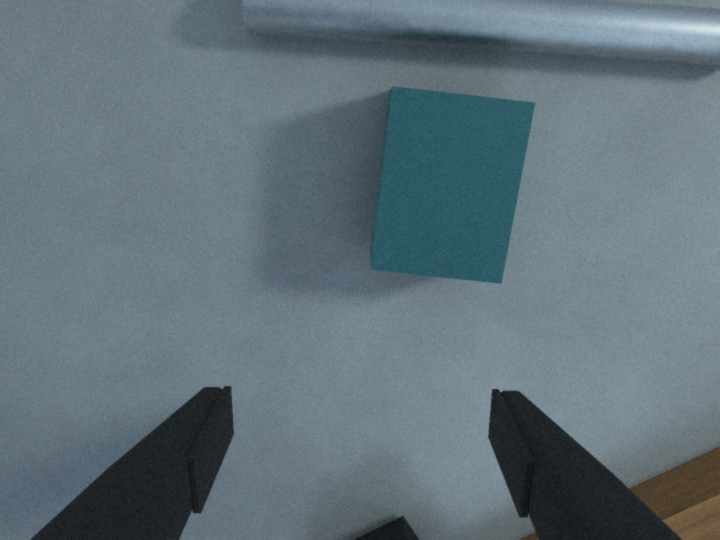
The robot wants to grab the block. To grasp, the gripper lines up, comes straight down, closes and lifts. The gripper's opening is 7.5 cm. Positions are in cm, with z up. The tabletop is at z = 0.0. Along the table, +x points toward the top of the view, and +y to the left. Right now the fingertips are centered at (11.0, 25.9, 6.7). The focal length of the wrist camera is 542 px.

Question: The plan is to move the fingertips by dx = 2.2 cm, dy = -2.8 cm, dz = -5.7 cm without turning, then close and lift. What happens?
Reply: A finger catches its edge, and pushes it aside.

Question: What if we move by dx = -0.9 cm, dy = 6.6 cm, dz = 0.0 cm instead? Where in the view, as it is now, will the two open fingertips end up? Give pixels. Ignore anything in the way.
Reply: (14, 437) and (265, 440)
